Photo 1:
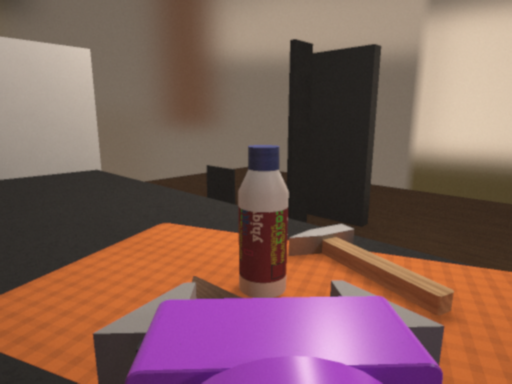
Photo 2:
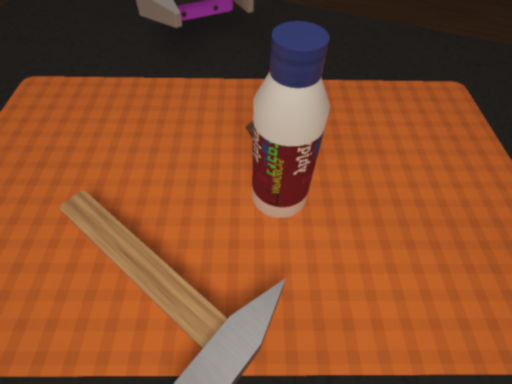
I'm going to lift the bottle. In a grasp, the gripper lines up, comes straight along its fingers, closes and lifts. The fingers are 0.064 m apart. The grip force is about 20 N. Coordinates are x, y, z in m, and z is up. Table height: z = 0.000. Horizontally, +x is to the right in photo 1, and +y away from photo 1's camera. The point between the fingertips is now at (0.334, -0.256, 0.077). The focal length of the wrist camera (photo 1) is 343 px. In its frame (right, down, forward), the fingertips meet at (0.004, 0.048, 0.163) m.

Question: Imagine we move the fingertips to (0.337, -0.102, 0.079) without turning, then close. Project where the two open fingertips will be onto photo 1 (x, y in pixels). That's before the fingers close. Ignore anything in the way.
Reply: (228, 207) and (298, 206)

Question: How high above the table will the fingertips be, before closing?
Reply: 0.079 m

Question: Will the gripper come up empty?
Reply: No.
